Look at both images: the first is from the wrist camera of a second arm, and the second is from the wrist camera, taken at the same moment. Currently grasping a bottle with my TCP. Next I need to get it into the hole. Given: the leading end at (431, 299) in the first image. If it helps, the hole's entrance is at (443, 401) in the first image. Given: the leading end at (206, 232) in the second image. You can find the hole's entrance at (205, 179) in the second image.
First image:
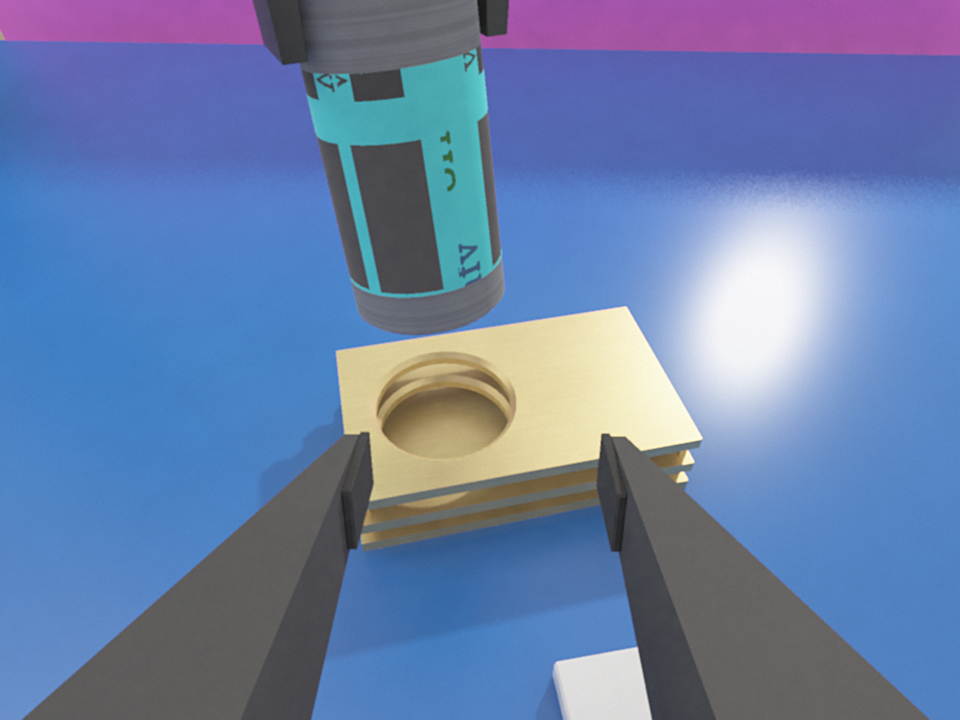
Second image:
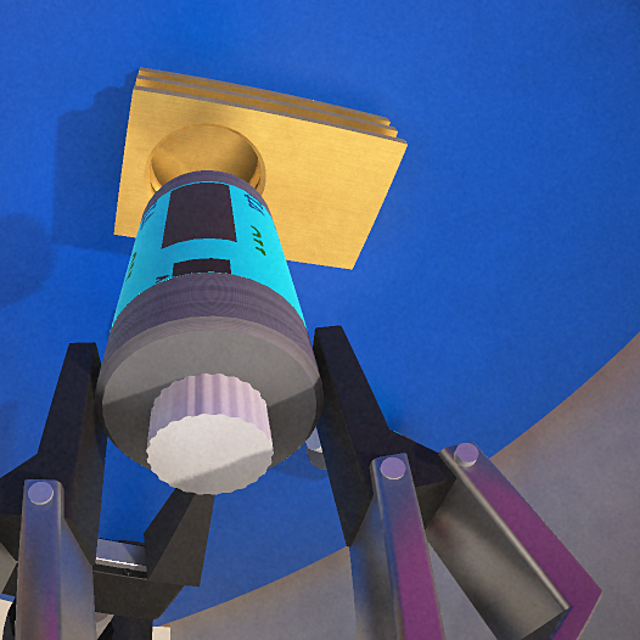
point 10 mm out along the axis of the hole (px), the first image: (442, 384)
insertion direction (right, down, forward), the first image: [0.00, 0.71, 0.70]
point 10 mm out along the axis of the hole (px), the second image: (205, 190)
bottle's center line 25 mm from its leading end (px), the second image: (207, 262)
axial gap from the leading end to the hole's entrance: 48.0 mm
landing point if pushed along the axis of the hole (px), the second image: (204, 170)
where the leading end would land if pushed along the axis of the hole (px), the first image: (438, 393)

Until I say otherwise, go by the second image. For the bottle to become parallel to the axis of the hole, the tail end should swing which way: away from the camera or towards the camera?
away

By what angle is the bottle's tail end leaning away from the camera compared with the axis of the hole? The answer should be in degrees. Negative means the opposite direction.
-12

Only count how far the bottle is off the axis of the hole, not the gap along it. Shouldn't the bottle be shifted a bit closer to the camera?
No

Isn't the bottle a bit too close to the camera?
Yes
